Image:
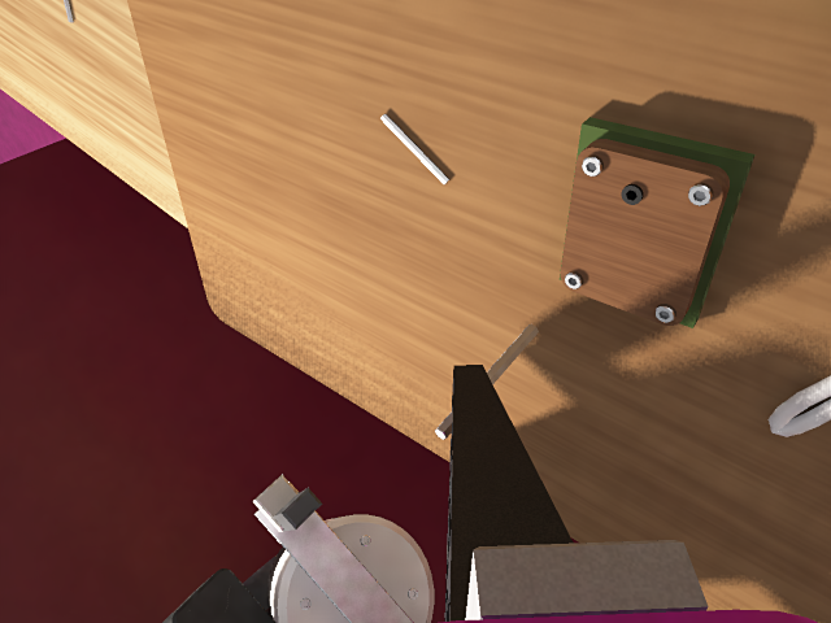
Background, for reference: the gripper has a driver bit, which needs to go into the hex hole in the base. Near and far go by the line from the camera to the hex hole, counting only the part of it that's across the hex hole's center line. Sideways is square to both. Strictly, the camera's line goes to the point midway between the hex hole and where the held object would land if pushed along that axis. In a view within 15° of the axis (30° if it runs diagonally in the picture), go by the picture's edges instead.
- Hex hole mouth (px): (631, 195)
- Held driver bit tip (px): (533, 328)
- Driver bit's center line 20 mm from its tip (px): (484, 383)
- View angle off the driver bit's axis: 52 degrees

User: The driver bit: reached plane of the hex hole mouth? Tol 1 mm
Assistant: No
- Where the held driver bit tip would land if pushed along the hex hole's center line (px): (636, 207)

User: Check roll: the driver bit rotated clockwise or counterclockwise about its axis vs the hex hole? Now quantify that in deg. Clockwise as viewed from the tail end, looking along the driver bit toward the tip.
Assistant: Hard to tell from this view: probably between 12 degrees clockwise and 21 degrees counterclockwise. A closer look or another angle would help.

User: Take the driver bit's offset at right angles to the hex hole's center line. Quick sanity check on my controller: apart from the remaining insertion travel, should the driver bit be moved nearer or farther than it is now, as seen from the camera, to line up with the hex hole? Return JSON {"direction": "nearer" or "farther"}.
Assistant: {"direction": "nearer"}

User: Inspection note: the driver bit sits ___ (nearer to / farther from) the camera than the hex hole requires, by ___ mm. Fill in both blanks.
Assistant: Farther from, 2.1 mm

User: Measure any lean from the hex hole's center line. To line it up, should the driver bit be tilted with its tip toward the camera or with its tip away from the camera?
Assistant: Tilt it 5° with its tip away from the camera.

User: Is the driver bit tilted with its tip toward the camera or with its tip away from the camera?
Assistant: It's tilted 5° with its tip toward the camera.
